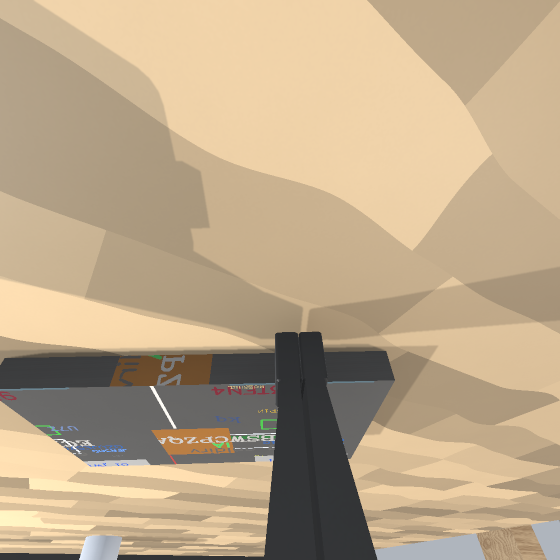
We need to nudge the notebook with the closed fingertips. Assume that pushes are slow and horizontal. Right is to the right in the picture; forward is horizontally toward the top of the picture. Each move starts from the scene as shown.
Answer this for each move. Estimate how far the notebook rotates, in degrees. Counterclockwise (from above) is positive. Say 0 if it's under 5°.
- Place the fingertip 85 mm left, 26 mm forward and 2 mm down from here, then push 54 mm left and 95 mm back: 30
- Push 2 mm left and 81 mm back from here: -36
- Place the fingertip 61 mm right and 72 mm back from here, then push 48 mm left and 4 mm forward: 0
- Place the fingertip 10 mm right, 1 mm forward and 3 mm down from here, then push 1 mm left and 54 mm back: -22
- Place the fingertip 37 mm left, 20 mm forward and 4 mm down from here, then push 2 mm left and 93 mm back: 0
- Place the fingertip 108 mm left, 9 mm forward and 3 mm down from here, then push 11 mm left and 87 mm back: 34
